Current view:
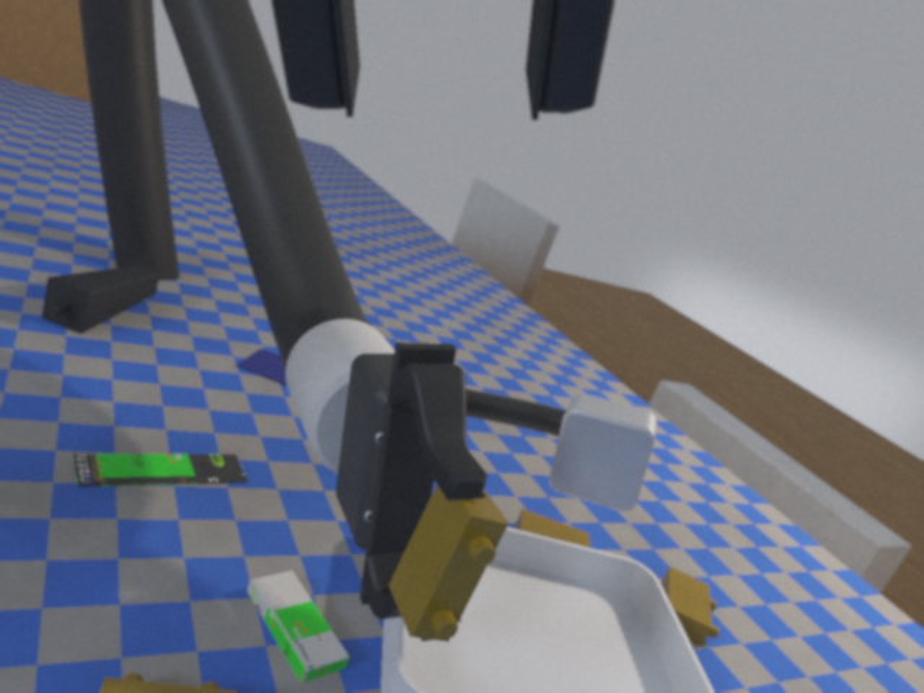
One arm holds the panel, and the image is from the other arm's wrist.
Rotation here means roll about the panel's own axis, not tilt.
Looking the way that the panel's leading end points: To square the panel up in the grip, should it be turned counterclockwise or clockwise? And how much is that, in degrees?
16° clockwise
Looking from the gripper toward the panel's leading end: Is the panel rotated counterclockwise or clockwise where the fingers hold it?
Counterclockwise
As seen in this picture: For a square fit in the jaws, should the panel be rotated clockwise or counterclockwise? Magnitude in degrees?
16° counterclockwise
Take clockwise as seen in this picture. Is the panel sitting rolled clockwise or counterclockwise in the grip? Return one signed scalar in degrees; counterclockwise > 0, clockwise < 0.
-16
